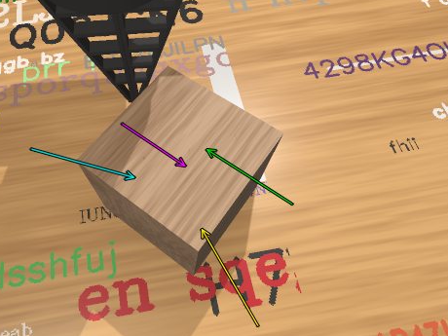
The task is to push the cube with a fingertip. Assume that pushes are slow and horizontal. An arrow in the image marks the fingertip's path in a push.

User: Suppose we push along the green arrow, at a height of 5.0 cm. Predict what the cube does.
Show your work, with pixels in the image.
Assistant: The push goes from (292, 204) to (207, 149).
In the image, it goes mostly left.
The center of mass is at (181, 176). Projected to the push's height, it's at (181, 160).
The push's line passes above the center of mass.
Pushing left, above the center of mass, turns it counterclockwise.
Answer: It slides, and turns counterclockwise by about 20° (seen from above).
